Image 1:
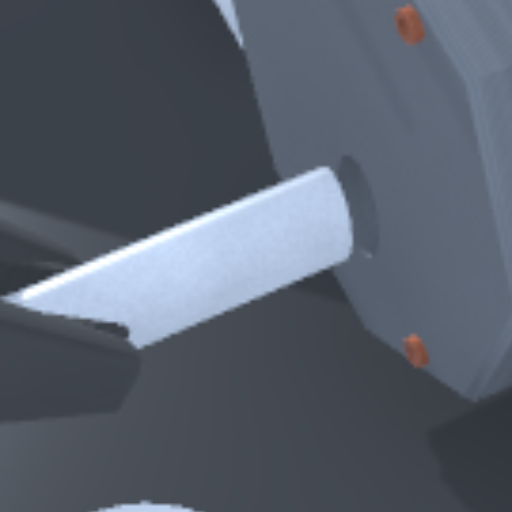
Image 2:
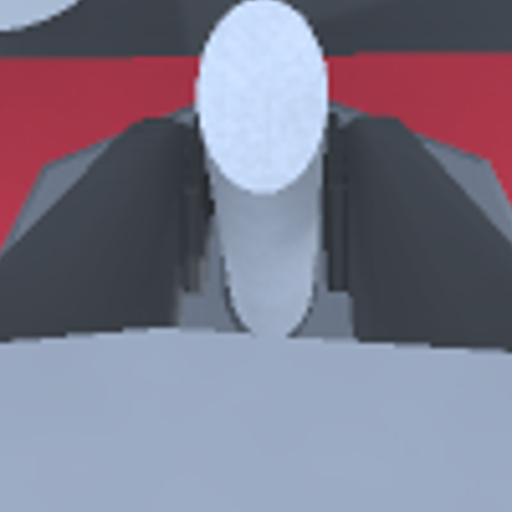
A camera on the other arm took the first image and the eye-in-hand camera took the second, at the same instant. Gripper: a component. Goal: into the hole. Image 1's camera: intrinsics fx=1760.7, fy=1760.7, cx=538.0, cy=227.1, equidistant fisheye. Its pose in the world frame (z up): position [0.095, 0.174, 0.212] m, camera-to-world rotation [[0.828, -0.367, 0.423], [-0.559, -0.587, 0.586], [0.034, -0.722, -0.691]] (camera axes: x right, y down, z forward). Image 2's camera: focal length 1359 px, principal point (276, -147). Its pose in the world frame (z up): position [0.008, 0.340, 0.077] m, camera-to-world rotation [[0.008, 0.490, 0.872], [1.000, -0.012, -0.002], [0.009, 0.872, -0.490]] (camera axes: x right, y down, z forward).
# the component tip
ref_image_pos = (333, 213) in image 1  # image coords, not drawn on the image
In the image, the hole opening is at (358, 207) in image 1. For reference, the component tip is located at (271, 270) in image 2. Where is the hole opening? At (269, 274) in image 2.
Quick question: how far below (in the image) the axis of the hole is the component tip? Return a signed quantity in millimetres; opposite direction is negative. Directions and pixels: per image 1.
-0.5
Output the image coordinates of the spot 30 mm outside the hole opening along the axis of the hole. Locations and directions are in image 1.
(170, 286)
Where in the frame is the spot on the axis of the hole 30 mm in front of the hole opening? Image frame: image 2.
(265, 211)
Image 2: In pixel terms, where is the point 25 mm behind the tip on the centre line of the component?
(268, 218)
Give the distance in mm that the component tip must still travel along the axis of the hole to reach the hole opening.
3.8 mm
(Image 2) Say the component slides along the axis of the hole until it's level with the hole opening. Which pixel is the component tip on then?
(271, 277)
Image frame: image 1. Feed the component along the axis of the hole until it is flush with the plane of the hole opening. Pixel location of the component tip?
(357, 204)
